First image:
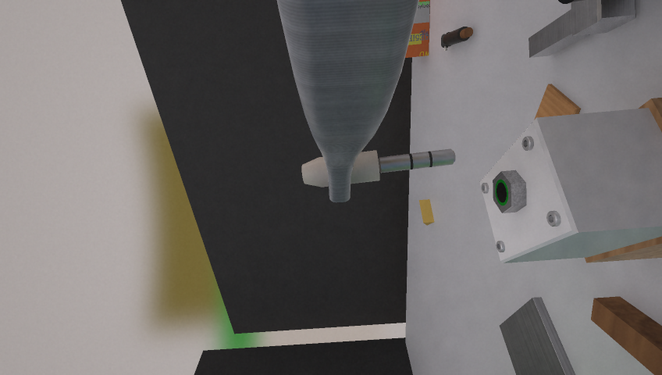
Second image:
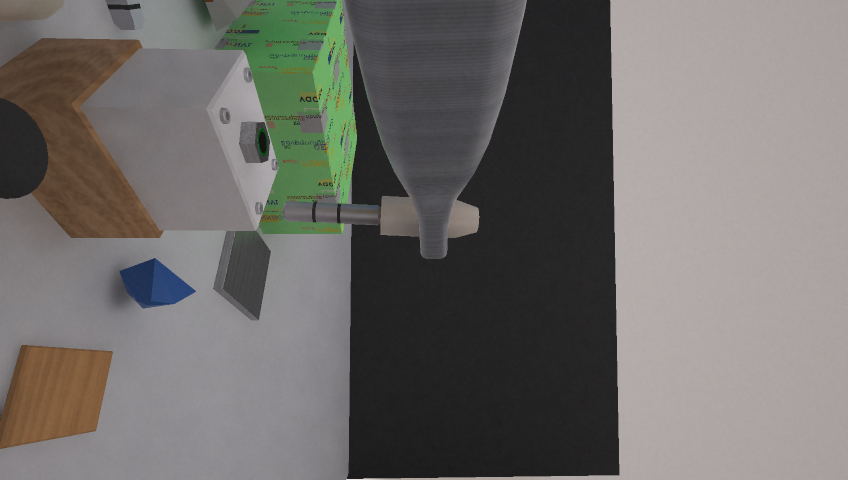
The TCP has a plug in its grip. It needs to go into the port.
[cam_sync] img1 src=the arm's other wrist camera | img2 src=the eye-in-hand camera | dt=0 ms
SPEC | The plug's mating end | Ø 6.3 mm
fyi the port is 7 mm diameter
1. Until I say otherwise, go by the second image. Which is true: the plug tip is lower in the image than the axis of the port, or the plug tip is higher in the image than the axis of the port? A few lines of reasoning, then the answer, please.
Leading end at (284, 210), port at (262, 142)
Gap along the axis ≈ 8.8 mm
Pushed straight in, it lands at (255, 210)
Its miss has a component of 68.5 px toward the bottom of the picture
Scale that way ≈ 3.19 px/mm
Offset = 68.5 / 3.19 = 21.5 mm
So: lower
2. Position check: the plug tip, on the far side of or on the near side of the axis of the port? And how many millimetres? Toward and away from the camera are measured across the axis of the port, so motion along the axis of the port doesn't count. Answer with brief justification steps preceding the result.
The second image: leading end at (284, 210), port at (262, 142)
The first image: leading end at (453, 156), port at (501, 192)
Let g be the gap along the axis, d the offset away from the second image's camera, and s the offset downward in the second image
s ≈ 21.5 mm
In the second image it looks 4.8 mm out along the axis: 0.95 g + 0.33 d - 0.03 s = 4.8
In the first image it looks -15.7 mm across the axis (down is positive): 0.94 d - 0.34 s = -15.7
Solving: g = 8.8 mm, d = -8.9 mm
So: 8.9 mm to the near side
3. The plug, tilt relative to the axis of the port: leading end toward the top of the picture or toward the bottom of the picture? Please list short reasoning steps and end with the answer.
Leading end at (284, 210)
50 mm back along its center line: (443, 218)
If it were straight, that would be at (444, 211)
The difference has a component of 7.3 px toward the bottom of the picture
At about 3.14 px/mm, that's 7.3 / 3.14 = 2.3 mm
Its back end leans asin(2.3 / 50) = 3° that way, so its leading end points toward the top of the picture
So: up
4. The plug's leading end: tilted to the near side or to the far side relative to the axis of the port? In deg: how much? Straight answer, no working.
3 deg to the near side
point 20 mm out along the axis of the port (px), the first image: (442, 197)
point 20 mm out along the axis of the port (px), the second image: (324, 143)
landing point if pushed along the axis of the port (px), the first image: (476, 154)
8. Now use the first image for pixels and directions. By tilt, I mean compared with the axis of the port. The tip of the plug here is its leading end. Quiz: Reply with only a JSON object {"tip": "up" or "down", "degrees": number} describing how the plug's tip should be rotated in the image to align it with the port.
{"tip": "down", "degrees": 2}
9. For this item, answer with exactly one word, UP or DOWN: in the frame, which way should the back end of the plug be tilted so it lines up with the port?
UP
